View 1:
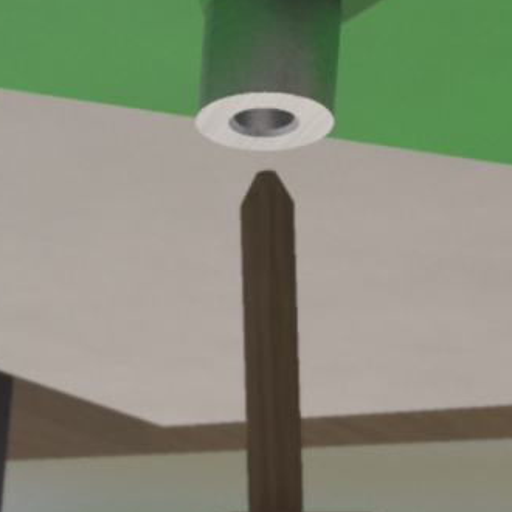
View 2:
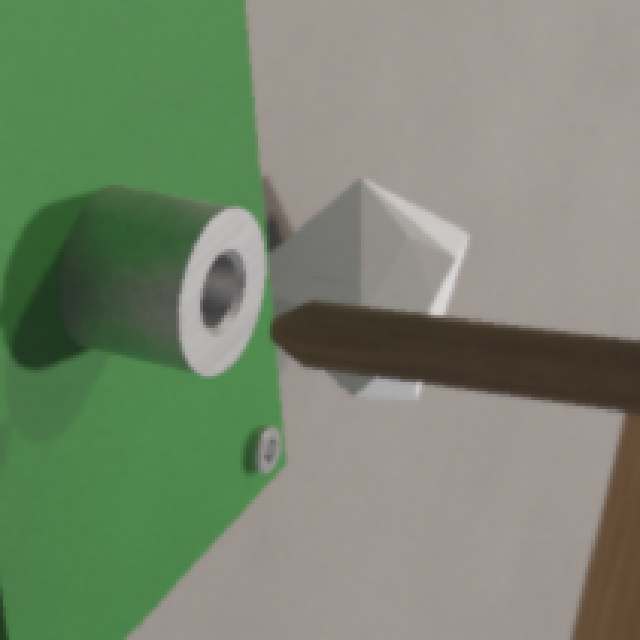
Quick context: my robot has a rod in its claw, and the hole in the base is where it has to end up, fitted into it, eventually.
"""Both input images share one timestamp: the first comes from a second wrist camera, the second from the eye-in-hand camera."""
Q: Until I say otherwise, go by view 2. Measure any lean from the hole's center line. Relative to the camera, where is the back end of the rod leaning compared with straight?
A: Toward the camera

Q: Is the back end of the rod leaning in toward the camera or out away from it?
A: toward

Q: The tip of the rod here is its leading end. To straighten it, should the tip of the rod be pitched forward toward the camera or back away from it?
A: The tip should be pitched forward toward the camera.

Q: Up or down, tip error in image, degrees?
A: Down 5°

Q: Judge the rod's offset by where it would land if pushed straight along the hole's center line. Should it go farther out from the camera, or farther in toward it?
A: Farther out from the camera, 2.5 mm.

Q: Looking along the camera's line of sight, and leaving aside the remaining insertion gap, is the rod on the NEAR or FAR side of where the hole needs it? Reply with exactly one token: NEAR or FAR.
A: NEAR

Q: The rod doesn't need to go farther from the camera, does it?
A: Yes, it does.

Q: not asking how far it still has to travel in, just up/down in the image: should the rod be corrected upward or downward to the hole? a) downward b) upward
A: b

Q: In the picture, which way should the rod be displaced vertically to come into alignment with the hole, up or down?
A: Up

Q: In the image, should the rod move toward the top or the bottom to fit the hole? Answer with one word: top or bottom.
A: top
